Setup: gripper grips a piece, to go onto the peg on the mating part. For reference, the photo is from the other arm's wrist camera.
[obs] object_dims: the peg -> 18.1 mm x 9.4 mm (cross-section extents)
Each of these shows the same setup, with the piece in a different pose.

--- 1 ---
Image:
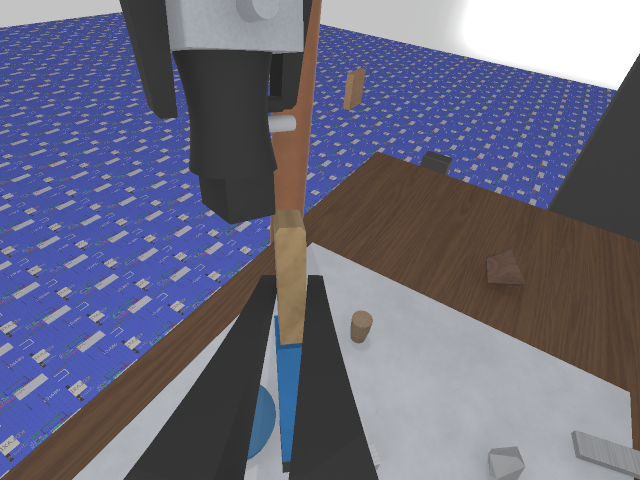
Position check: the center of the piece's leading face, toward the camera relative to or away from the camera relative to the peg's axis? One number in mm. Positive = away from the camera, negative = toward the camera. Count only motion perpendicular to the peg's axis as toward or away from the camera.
3.8
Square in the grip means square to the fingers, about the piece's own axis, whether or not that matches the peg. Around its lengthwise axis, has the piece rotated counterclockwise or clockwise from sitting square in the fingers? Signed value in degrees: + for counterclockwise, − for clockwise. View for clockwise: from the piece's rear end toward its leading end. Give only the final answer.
1
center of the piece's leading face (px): [237, 208]

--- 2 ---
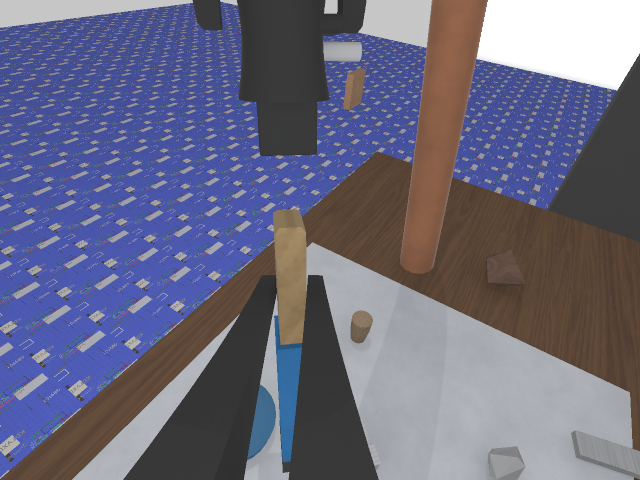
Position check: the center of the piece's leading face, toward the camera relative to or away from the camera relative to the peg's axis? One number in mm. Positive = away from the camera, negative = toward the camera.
0.2
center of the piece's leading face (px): [285, 146]

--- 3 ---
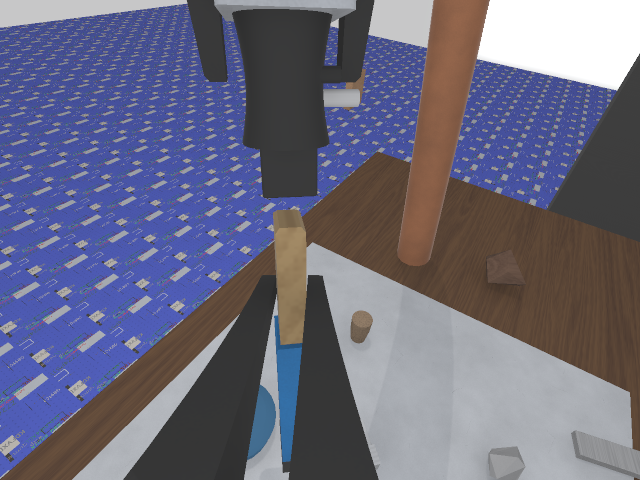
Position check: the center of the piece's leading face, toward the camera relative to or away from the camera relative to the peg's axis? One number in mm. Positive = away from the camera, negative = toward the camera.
0.0
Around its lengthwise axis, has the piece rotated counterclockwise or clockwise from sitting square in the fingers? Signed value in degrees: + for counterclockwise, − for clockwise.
0
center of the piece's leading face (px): [287, 184]

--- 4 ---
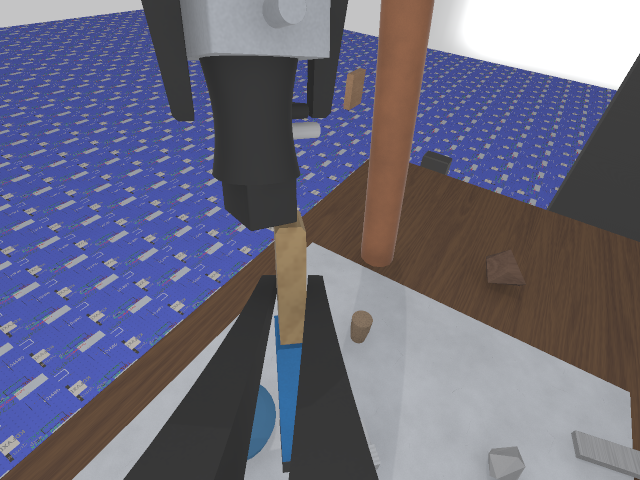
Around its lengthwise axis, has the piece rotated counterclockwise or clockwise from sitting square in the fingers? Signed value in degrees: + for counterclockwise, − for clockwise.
15
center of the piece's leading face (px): [259, 215]

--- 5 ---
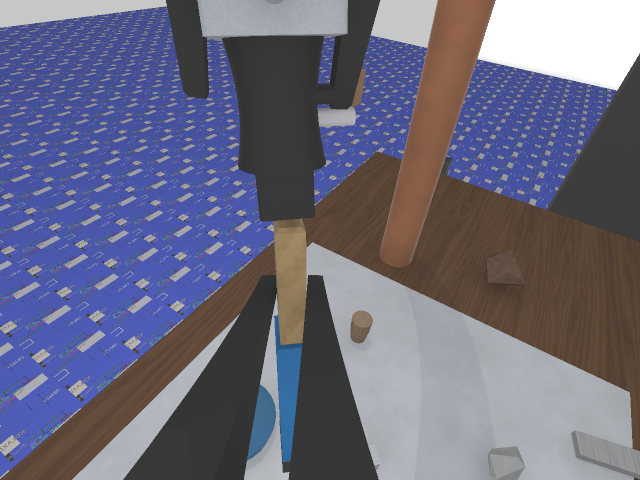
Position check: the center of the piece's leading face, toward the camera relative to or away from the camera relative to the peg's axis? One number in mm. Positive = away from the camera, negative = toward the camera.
-3.5
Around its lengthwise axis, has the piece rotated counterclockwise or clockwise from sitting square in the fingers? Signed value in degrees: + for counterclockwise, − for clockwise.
0
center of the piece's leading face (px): [285, 204]

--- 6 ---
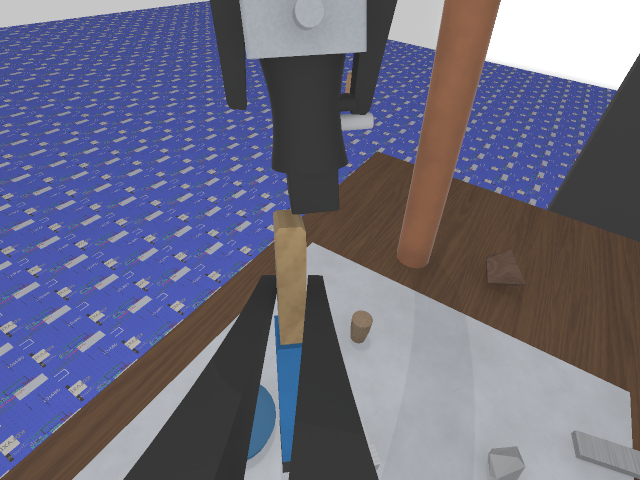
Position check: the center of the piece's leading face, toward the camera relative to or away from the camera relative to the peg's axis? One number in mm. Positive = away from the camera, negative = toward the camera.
10.9
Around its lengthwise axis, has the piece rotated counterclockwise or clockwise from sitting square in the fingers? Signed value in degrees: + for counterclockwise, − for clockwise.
0
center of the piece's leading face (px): [311, 200]

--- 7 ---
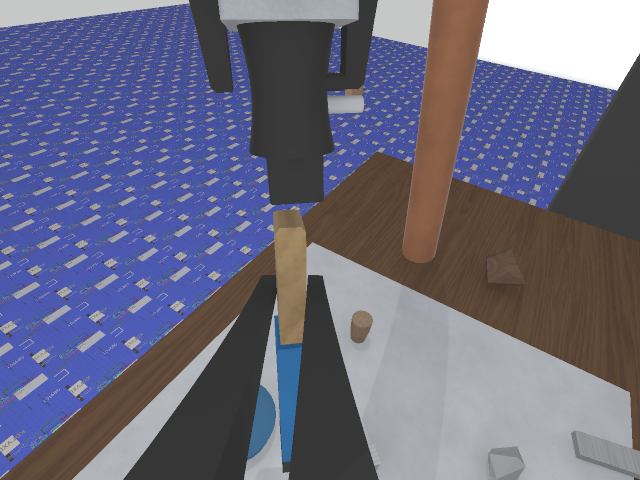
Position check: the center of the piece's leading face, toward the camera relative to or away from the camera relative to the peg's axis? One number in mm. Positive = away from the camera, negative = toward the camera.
0.8
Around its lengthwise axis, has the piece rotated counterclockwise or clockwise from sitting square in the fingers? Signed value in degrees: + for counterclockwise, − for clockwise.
0
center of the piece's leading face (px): [293, 190]

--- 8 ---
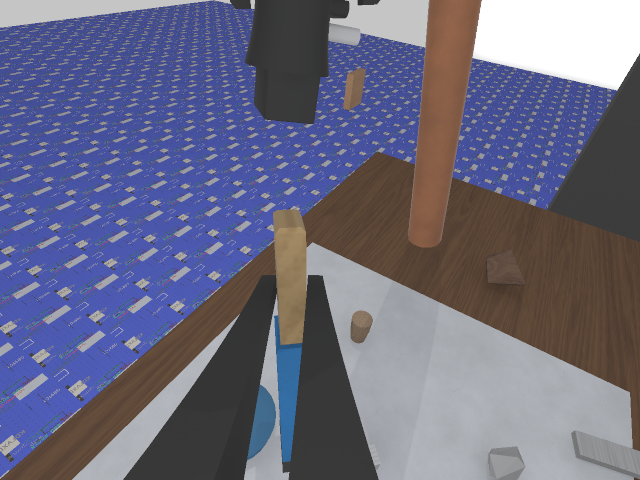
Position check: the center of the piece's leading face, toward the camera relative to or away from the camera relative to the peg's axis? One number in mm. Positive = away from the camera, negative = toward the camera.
15.5
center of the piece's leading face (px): [282, 113]
